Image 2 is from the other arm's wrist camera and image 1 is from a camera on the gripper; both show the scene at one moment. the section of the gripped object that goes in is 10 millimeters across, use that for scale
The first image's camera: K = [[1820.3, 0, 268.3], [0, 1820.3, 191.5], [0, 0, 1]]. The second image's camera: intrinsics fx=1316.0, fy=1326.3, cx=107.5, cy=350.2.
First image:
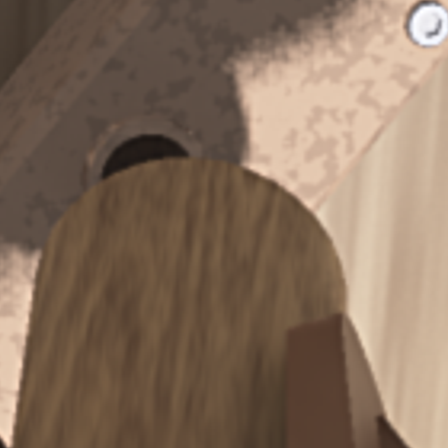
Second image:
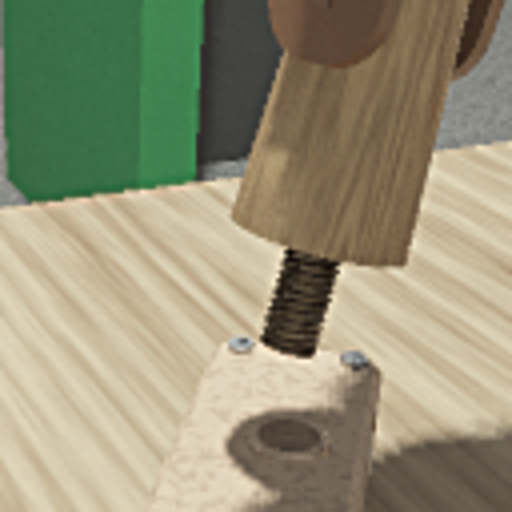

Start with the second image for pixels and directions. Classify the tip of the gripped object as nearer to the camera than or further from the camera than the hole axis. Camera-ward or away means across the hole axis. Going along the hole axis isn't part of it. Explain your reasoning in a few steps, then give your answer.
The second image: leading end at (286, 348), hole at (288, 435)
The first image: leading end at (197, 229), hole at (148, 180)
Let g be the gap along the axis, d the offset away from the second image's camera, and s the offset to the right in the second image
s ≈ -1.5 mm
In the second image it looks 14.1 mm out along the axis: 0.86 g + 0.5 d = 14.1
In the first image it looks 1.2 mm across the axis (right is positive): -0.93 d - 0.37 s = 1.2
Solving: g = 16.8 mm, d = -0.7 mm
So: Nearer

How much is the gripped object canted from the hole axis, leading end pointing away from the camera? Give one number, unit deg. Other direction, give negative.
-12

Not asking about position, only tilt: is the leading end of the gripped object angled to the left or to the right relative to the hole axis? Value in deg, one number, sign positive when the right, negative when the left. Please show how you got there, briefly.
Leading end at (286, 348)
30 mm back along its center line: (337, 170)
If it were straight, that would be at (301, 173)
The difference has a component of 35.9 px to the right
At about 6.47 px/mm, that's 35.9 / 6.47 = 5.5 mm
Its tail end leans asin(5.5 / 30) = 11° that way, so its leading end points to the left
So: -11

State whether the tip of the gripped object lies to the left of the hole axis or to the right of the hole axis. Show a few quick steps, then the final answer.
Leading end at (286, 348), hole at (288, 435)
Gap along the axis ≈ 16.7 mm
Pushed straight in, it lands at (279, 436)
Its miss has a component of 8.7 px to the left
Scale that way ≈ 5.92 px/mm
Offset = 8.7 / 5.92 = 1.5 mm
So: Left
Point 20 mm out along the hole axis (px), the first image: (189, 238)
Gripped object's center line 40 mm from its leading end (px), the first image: (179, 414)
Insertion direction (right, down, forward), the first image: [-0.27, -0.29, 0.92]
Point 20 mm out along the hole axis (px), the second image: (297, 329)
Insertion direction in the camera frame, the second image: [-0.01, 0.89, 0.45]
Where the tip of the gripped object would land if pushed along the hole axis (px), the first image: (162, 181)

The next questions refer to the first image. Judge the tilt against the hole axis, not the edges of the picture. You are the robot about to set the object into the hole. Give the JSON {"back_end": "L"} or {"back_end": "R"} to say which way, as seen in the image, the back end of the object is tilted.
{"back_end": "L"}
